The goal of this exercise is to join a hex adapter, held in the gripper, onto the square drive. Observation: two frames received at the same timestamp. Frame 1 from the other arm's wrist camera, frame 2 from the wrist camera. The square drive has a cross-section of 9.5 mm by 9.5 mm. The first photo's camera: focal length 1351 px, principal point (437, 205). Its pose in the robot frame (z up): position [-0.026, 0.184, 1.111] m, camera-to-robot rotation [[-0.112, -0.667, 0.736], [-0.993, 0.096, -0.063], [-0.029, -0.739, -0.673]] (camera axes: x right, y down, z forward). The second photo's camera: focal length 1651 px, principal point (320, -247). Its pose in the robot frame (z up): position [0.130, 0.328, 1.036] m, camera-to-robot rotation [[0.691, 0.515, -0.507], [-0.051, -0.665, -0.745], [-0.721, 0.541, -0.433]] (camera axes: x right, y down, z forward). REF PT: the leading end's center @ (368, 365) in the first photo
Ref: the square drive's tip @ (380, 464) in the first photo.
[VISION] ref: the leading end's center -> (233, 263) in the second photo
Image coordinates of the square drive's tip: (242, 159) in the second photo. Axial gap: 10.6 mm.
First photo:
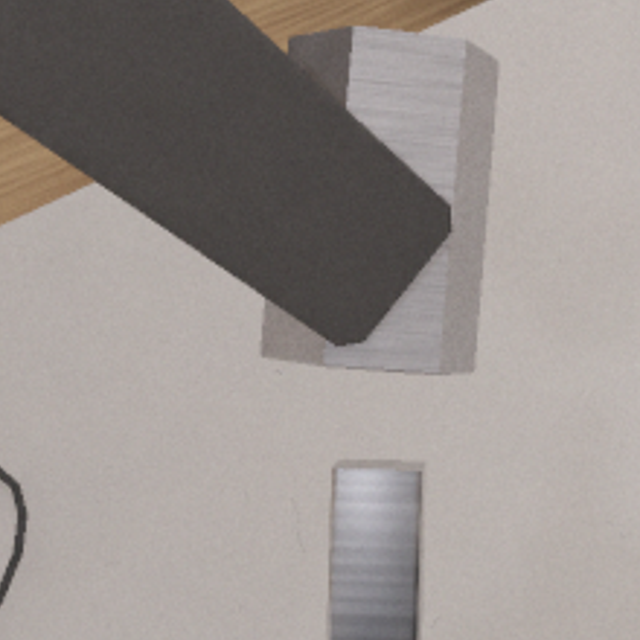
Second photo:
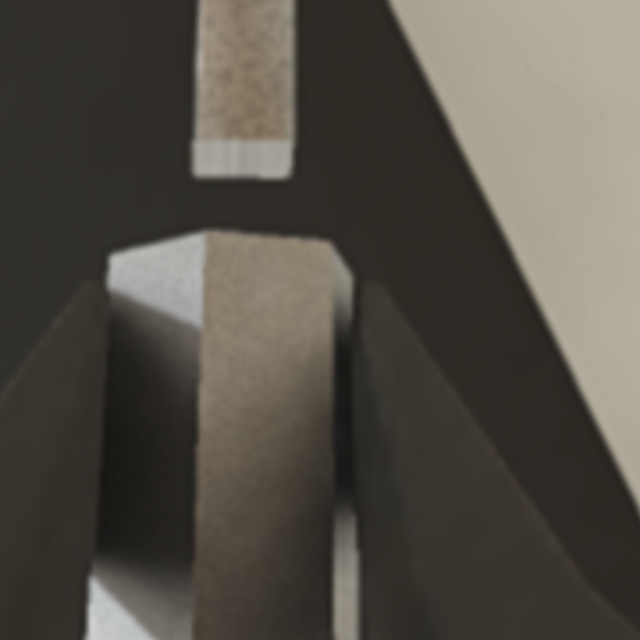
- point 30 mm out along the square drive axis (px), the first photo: (387, 187)
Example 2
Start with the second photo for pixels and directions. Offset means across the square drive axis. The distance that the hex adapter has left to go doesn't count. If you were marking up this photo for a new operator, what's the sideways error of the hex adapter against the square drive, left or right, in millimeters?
Left, 0.6 mm
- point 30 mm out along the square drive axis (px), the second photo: (236, 491)
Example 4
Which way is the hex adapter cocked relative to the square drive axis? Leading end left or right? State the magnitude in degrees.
0 degrees
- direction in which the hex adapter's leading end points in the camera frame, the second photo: [-0.01, -0.86, 0.52]
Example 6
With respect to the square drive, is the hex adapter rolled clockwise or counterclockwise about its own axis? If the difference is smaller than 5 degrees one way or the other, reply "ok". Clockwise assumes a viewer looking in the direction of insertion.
counterclockwise
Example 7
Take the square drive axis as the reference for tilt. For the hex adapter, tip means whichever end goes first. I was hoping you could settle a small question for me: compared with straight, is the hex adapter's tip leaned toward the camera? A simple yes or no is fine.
Yes
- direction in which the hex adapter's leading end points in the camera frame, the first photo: [-0.08, 0.99, -0.07]
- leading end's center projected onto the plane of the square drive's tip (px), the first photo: (365, 465)
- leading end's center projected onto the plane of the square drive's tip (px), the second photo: (236, 153)
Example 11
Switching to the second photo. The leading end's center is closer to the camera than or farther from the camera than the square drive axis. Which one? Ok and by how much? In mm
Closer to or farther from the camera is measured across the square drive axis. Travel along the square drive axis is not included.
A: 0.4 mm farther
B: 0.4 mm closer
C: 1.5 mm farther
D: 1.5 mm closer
D
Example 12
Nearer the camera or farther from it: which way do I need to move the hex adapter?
Farther from it.
